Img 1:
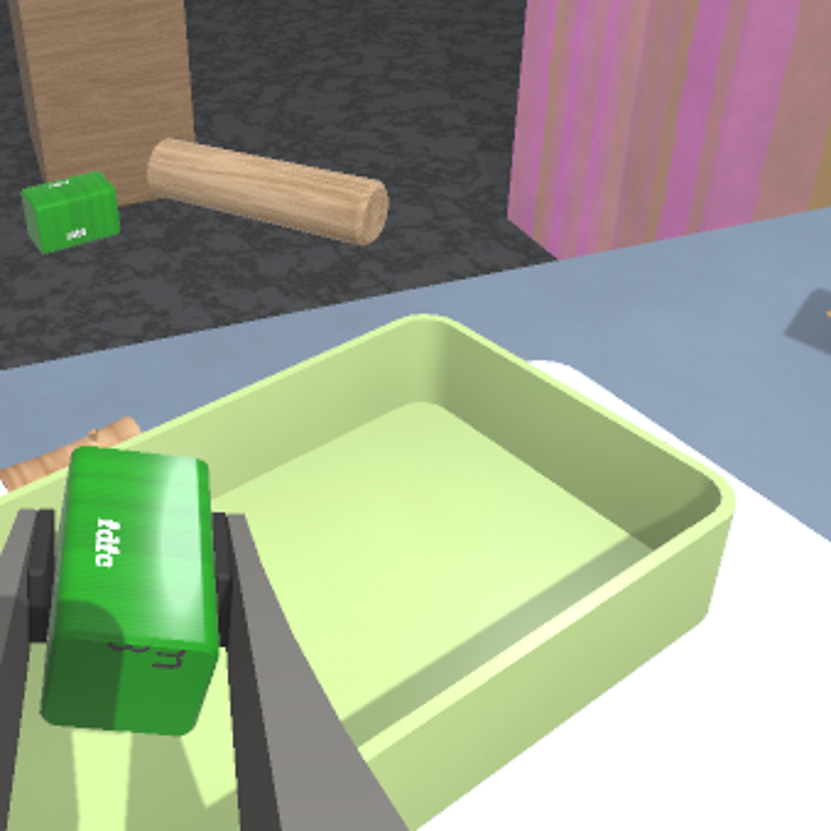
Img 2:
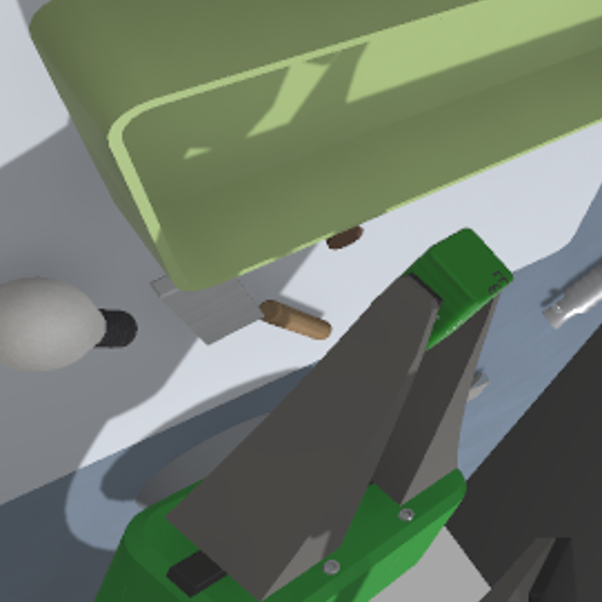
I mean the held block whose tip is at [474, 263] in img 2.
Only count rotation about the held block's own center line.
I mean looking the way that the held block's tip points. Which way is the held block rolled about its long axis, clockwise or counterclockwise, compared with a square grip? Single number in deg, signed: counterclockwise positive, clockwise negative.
-8

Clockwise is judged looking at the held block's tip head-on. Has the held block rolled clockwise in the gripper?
No

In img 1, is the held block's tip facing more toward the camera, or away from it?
Away
